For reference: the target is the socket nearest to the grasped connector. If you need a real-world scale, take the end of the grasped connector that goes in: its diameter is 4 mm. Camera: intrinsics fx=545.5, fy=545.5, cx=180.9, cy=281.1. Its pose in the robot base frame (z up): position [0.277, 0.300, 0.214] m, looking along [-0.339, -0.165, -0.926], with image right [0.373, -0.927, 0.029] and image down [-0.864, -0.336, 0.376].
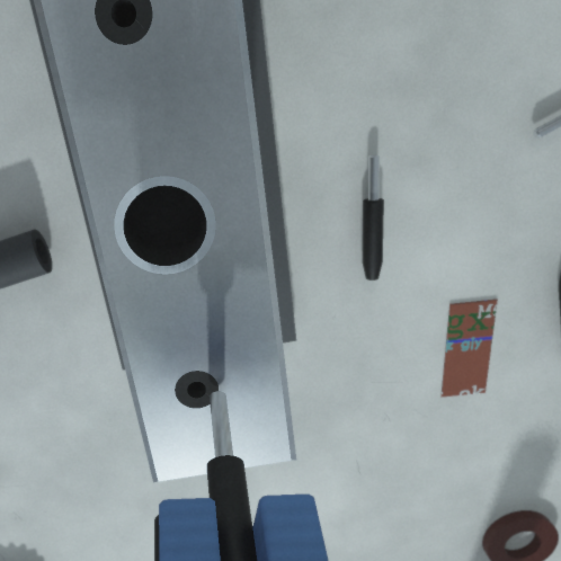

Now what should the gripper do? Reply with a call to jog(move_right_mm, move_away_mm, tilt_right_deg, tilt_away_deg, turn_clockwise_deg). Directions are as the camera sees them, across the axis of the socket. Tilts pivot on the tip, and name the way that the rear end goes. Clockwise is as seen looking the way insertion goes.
jog(-4.8, -0.7, 2, -21, 0)

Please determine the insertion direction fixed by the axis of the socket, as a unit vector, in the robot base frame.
[0.00, 0.00, -1.00]

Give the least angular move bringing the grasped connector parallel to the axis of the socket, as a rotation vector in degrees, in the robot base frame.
[-9, 19, 0]

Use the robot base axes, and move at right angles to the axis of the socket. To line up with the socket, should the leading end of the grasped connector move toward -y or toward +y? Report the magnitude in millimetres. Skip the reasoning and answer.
4.5 mm +y

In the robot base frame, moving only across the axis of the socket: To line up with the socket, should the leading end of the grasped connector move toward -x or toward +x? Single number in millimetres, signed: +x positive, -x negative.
-1.7
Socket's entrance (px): [196, 389]
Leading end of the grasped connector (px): [217, 394]
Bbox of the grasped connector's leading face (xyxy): [211, 390, 223, 397]
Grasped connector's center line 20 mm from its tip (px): [226, 473]
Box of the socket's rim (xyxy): [187, 381, 206, 397]
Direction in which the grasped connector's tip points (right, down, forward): [-0.04, -0.69, 0.73]
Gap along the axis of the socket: 1.9 mm
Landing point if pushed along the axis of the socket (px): [216, 389]
